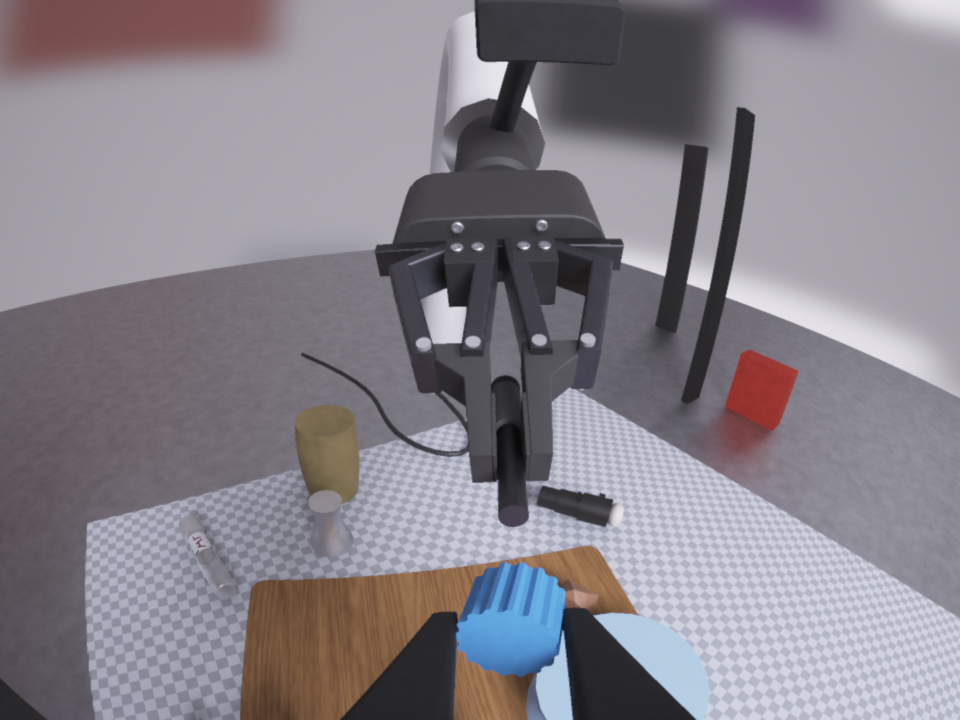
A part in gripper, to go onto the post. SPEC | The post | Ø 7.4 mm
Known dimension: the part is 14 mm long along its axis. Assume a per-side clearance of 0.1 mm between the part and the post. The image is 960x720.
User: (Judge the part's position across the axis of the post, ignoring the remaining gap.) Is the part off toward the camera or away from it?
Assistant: away
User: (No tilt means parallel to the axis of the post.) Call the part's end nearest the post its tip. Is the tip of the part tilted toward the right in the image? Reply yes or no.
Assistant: yes
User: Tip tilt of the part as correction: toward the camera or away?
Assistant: As correction, the tip should be tilted 11° toward the camera.
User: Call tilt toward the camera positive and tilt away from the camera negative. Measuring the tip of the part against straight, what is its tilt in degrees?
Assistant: -11°
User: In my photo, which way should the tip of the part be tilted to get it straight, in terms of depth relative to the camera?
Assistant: Toward the camera
